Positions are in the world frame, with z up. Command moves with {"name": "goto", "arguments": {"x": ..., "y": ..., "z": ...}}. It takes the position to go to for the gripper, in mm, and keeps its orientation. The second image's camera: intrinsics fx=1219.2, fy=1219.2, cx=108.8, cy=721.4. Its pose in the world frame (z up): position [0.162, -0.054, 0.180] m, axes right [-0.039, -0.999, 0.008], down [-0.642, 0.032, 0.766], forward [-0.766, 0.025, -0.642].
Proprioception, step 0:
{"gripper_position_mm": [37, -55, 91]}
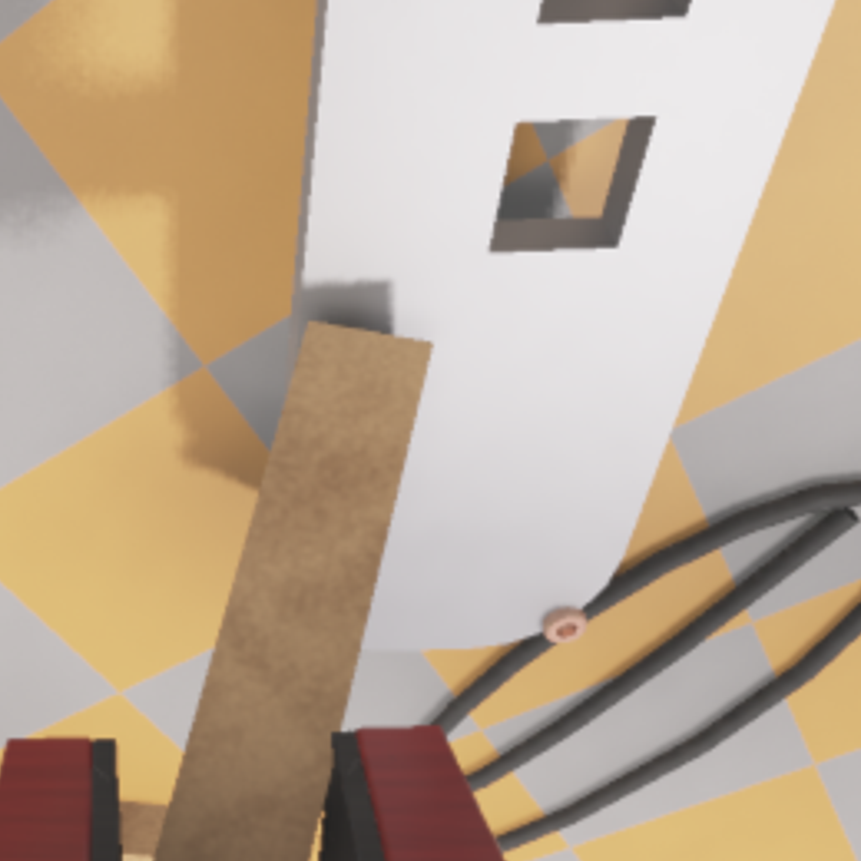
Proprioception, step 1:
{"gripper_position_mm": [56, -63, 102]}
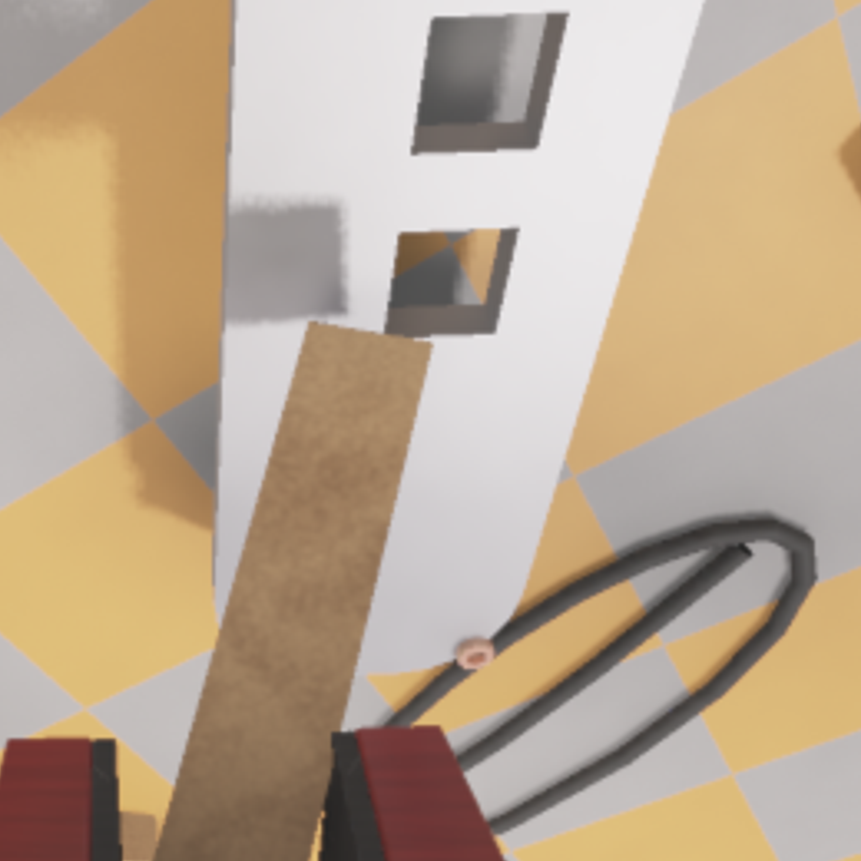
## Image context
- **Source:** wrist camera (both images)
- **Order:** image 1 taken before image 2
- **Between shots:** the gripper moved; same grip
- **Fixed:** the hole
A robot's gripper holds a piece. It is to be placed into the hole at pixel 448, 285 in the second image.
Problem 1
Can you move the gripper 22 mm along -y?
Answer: {"name": "goto", "arguments": {"x": 56, "y": -85, "z": 102}}
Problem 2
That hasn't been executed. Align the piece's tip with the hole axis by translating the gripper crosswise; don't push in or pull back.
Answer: {"name": "goto", "arguments": {"x": 57, "y": -76, "z": 102}}
